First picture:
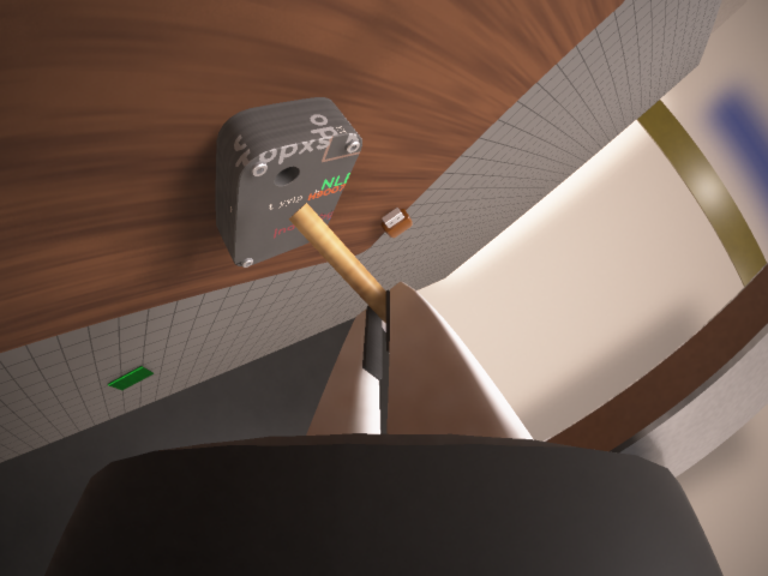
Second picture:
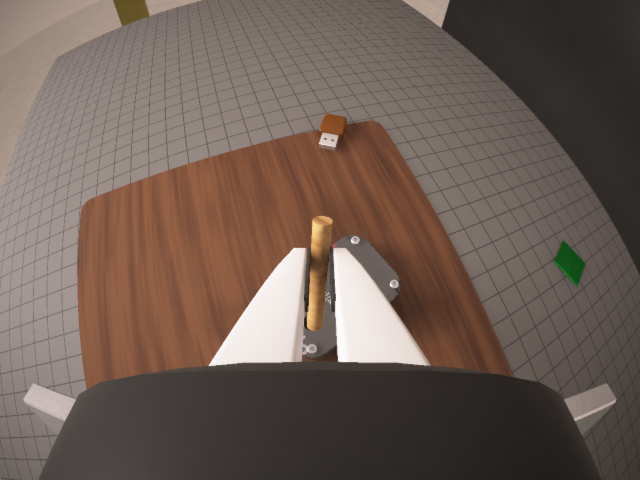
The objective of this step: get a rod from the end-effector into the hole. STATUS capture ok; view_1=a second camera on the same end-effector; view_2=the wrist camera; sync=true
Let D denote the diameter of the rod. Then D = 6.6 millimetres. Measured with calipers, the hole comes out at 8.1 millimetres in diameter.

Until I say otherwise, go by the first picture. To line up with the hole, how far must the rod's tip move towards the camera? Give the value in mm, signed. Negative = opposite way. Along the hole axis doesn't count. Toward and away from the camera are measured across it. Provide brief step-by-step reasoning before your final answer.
Tip at [297, 211], hole at [287, 176]
Gap along the axis ≈ 13.5 mm
Pushed straight in, it lands at [276, 176]
Its miss has a component of 6.0 px nearer to the camera
Scale that way ≈ 1.87 px/mm
Offset = 6.0 / 1.87 = 3.2 mm
Final answer: -3.2

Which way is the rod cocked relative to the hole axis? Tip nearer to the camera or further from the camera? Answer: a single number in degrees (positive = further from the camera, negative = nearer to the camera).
-30

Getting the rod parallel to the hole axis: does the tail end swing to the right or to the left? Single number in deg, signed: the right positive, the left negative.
-11

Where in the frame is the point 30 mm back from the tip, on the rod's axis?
[368, 288]

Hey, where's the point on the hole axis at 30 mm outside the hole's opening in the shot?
[337, 258]

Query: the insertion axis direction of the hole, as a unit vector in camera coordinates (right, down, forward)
[-0.53, -0.82, 0.19]

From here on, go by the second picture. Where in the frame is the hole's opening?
[312, 322]

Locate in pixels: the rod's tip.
[314, 325]

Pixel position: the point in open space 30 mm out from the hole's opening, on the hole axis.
[312, 307]

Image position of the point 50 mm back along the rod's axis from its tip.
[322, 222]

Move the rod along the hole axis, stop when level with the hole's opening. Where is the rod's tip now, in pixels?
[314, 330]

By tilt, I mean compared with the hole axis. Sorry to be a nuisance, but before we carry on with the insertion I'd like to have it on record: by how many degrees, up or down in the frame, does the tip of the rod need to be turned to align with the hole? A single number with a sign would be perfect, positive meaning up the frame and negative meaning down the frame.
+31°
